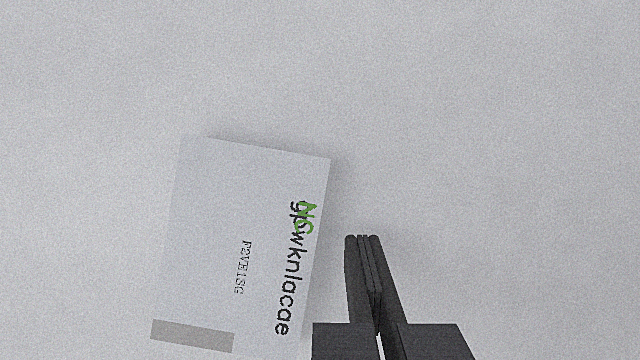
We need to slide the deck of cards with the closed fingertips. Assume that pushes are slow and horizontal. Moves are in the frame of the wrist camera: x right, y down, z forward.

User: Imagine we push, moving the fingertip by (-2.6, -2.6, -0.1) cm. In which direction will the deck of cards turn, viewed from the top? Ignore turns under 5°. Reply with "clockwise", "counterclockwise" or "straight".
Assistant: counterclockwise

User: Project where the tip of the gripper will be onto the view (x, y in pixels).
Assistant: (295, 189)

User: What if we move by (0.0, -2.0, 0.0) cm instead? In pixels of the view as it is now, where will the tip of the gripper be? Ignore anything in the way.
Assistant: (361, 203)

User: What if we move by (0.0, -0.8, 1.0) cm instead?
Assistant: (357, 228)
